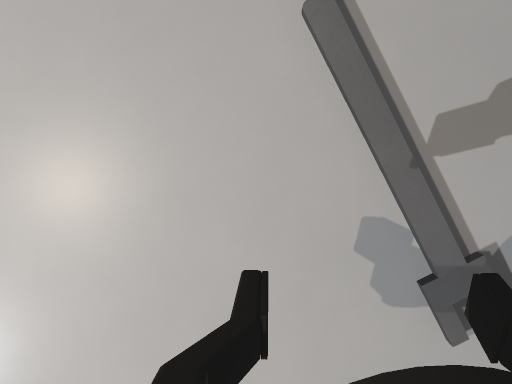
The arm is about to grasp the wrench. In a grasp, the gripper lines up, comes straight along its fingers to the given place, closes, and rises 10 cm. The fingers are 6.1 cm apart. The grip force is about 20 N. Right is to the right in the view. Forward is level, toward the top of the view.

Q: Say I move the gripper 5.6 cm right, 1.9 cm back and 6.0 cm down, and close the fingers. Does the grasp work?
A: No

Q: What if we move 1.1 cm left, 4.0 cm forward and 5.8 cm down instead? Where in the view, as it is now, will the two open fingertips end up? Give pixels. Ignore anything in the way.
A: (243, 157) and (389, 158)

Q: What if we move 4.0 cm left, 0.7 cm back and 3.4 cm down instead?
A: (164, 282) and (324, 284)

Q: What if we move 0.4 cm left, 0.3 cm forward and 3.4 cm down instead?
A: (257, 257) and (419, 259)
